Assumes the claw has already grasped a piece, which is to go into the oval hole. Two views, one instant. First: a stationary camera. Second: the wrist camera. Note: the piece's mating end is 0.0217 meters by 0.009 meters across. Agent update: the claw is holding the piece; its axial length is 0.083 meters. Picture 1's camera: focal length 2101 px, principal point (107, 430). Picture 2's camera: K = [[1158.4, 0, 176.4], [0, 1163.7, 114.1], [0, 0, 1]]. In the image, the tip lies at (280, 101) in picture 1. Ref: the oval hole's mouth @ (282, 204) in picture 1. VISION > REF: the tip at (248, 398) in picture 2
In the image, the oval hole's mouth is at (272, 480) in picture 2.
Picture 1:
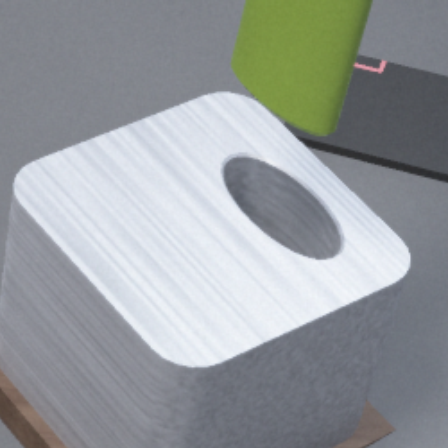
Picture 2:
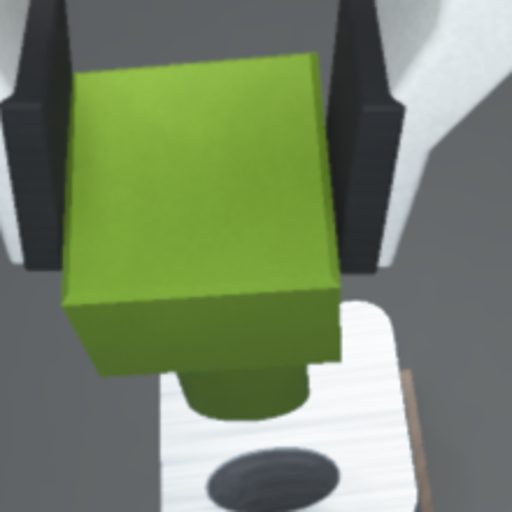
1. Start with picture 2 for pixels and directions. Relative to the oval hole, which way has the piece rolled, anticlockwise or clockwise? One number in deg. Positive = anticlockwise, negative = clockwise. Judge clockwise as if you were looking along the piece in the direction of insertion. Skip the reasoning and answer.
-1

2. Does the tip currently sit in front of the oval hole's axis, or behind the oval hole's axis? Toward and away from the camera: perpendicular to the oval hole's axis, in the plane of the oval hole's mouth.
Behind

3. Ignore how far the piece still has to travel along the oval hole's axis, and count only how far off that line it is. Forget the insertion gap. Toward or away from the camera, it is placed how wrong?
Too far away from the camera

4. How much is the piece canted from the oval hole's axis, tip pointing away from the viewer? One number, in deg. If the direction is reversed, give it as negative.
9

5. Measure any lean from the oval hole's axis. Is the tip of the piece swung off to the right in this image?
No.
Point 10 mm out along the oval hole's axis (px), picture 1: (294, 155)
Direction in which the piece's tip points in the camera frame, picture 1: [-0.17, 0.76, 0.63]
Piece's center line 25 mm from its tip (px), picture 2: (236, 348)
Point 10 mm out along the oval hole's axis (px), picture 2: (263, 459)
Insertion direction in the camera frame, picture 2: [0.23, 0.62, 0.75]
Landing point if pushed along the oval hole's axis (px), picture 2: (270, 451)
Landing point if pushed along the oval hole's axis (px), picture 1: (253, 217)

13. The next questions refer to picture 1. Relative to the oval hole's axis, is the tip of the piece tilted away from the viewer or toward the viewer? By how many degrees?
Toward, 10°

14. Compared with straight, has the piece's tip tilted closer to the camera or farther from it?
Closer to the camera.
